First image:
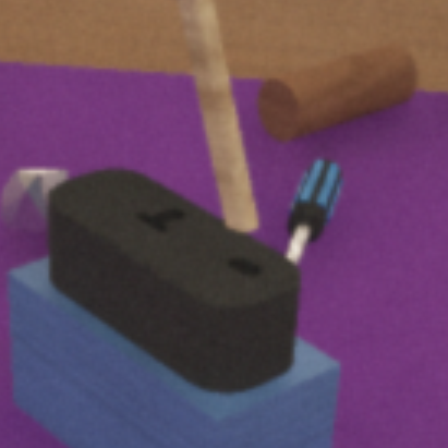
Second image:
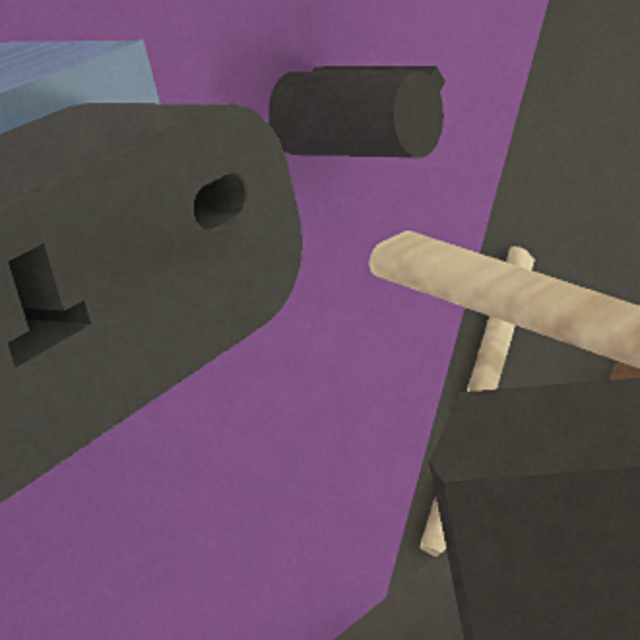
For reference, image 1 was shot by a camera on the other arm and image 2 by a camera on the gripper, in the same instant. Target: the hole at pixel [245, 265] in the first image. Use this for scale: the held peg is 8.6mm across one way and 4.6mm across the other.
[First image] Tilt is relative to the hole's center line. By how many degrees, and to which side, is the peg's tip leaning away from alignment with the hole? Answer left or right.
14 degrees, right

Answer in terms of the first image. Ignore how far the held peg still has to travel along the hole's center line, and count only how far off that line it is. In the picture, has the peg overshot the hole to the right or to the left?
It has overshot to the left.

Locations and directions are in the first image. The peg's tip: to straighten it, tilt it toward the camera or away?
Away, by 3°.

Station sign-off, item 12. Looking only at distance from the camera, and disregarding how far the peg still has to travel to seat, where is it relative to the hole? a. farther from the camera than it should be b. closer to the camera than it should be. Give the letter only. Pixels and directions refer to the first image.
b

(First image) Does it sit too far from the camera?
No.

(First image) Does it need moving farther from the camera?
Yes.
